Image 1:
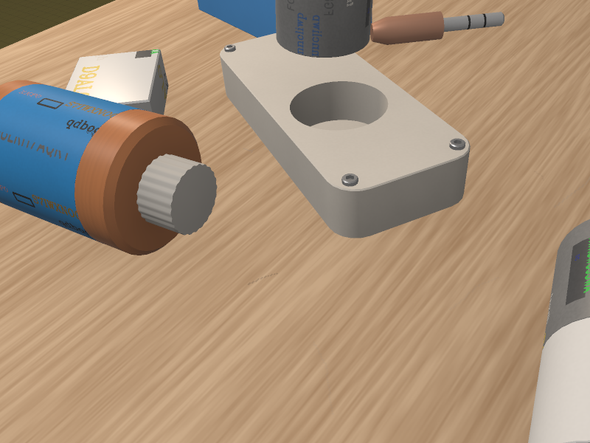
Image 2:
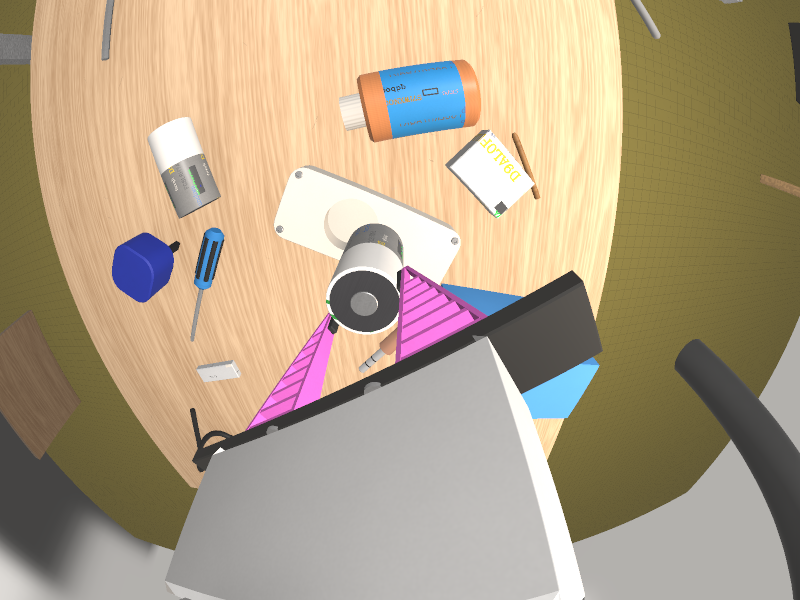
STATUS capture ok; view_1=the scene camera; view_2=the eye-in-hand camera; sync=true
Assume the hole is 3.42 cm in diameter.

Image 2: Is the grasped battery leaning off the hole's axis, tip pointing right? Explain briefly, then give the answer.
Tip at (375, 250)
50 mm back along its center line: (366, 290)
If it were straight, that would be at (373, 286)
The difference has a component of 5.7 px left
At about 2.24 px/mm, that's 5.7 / 2.24 = 2.5 mm
Its tail end leans asin(2.5 / 50) = 3° that way, so its tip points right
=> yes
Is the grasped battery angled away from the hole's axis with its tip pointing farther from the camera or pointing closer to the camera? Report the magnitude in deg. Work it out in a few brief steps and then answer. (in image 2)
Tip at (375, 250)
50 mm back along its center line: (366, 290)
If it were straight, that would be at (373, 286)
The difference has a component of 4.8 px farther from the camera
At about 2.03 px/mm, that's 4.8 / 2.03 = 2.4 mm
Its tail end leans asin(2.4 / 50) = 3° that way, so its tip points closer to the camera
=> 3° closer
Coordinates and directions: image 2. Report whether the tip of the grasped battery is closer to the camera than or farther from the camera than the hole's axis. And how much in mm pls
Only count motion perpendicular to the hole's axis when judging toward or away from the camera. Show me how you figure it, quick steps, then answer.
Image 2: tip at (375, 250), hole at (350, 225)
Image 1: tip at (322, 37), hole at (338, 104)
Let g be the gap along the axis, d the offset away from image 2's camera, and s the offset to the right in image 2
s ≈ 17.0 mm
In image 2 it looks 9.1 mm out along the axis: 0.27 g + 0.95 d - 0.15 s = 9.1
In image 1 it looks 23.3 mm out along the axis: 0.87 g + 0.31 d + 0.38 s = 23.3
Solving: g = 16.7 mm, d = 7.5 mm
=> 7.5 mm farther
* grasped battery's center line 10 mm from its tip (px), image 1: (323, 9)
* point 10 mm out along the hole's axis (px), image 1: (337, 77)
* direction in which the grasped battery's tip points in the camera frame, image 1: [0.00, 0.76, 0.65]
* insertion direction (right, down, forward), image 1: [0.07, 0.76, 0.64]
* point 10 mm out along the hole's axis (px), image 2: (349, 229)
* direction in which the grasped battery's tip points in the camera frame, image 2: [0.01, -0.50, 0.87]
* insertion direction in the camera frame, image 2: [-0.05, -0.46, 0.88]
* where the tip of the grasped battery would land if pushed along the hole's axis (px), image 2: (375, 241)
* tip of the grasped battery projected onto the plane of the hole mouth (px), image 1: (324, 80)
